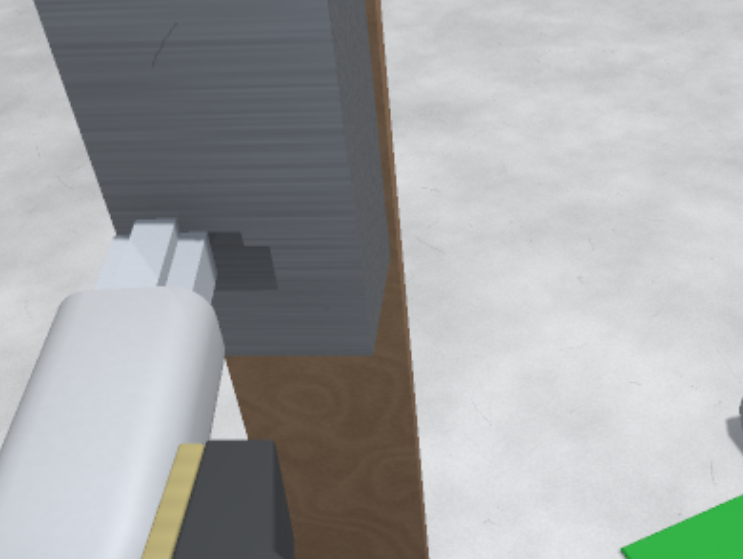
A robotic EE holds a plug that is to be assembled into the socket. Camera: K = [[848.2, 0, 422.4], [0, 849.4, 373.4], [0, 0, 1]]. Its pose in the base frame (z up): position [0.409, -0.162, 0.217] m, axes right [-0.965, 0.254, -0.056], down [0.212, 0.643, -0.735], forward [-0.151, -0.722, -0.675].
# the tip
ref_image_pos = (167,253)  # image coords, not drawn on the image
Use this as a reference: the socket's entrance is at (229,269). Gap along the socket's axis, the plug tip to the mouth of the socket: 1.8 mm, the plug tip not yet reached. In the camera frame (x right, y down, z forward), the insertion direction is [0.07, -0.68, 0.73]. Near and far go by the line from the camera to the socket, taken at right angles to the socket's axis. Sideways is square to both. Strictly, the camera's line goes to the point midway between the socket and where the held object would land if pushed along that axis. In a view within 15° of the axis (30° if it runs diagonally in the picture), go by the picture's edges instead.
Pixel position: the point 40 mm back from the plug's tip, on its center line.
(93,507)

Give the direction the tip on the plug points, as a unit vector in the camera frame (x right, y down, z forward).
[-0.04, -0.70, 0.71]

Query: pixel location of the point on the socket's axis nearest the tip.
(226,277)

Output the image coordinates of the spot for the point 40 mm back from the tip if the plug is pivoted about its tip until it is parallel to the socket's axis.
(42,499)

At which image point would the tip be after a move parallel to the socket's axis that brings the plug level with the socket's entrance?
(171,245)

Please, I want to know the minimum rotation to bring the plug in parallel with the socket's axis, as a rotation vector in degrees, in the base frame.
[2, -1, -6]

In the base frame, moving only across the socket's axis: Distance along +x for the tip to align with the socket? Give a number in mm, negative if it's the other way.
-6.6

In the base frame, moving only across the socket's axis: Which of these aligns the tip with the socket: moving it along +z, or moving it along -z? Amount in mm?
-z, 3.7 mm

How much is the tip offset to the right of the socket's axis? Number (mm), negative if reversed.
-7.8

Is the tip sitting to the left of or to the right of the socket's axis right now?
left

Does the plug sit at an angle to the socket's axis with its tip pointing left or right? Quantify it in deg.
left, 6.5 deg

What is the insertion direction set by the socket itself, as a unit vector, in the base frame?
[-0.32, -0.95, 0.00]

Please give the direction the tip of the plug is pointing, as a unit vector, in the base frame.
[-0.22, -0.98, 0.04]
